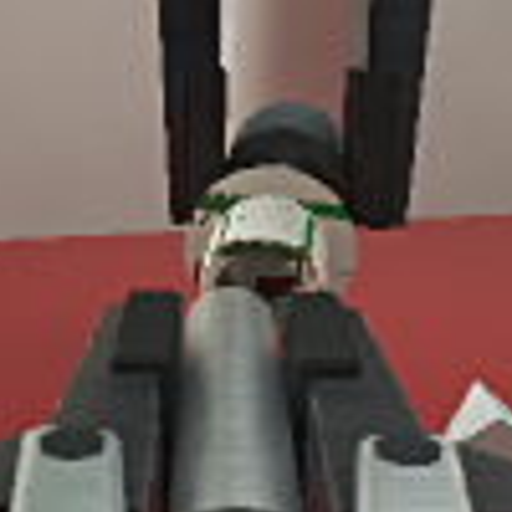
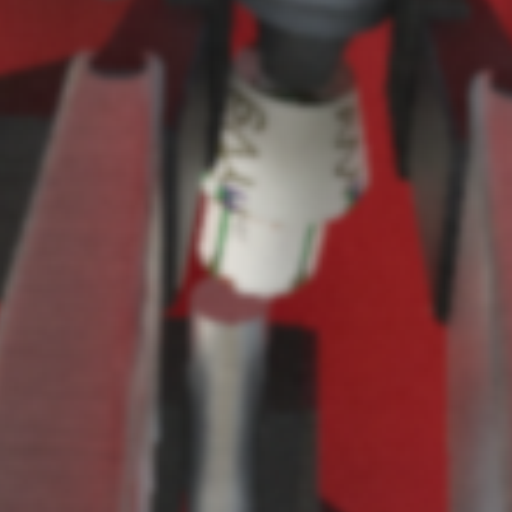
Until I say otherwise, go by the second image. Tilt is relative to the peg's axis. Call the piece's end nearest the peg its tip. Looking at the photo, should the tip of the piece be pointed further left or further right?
It should be pointed further right.
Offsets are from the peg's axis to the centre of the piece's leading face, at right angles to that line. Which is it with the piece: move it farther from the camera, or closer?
Move it farther from the camera, 2 mm.
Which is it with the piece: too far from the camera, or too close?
Too close to the camera, 2 mm.
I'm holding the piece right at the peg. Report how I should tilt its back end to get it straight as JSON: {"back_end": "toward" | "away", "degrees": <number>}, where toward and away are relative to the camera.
{"back_end": "away", "degrees": 7}
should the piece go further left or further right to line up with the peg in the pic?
further left
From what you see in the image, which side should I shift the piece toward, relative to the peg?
The left
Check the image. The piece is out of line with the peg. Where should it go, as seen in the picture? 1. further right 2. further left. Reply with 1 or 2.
2
